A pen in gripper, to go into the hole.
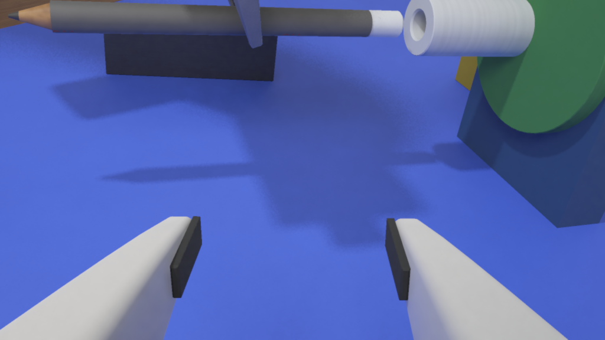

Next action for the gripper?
It's lined up and straight, so push it straight in.
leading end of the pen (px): (398, 24)
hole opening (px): (417, 24)
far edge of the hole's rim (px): (410, 24)
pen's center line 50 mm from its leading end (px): (280, 21)
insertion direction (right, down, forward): [0.95, -0.06, 0.32]
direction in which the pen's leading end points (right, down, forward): [0.95, -0.06, 0.32]
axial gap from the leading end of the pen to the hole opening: 8.7 mm
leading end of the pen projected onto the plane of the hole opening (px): (417, 24)
